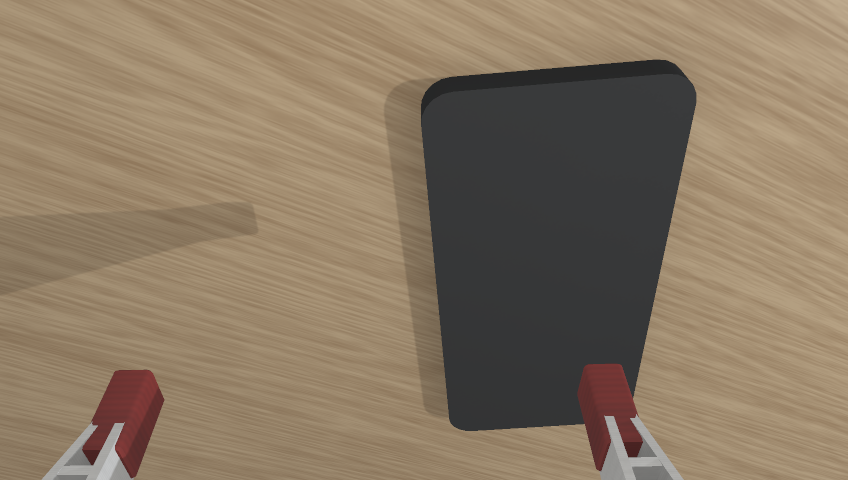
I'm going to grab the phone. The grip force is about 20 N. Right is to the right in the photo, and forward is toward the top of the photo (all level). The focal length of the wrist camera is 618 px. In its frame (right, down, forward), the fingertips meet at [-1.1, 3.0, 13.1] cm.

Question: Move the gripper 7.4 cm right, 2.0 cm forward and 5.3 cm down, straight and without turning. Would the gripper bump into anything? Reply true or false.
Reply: false

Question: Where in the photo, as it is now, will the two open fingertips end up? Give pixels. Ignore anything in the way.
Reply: [491, 164] and [832, 161]

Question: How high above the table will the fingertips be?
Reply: 2.3 cm

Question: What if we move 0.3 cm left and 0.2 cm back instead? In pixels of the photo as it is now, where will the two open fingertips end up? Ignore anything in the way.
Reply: [147, 391] and [563, 386]

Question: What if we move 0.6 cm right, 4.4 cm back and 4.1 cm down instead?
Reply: [258, 366] and [547, 363]
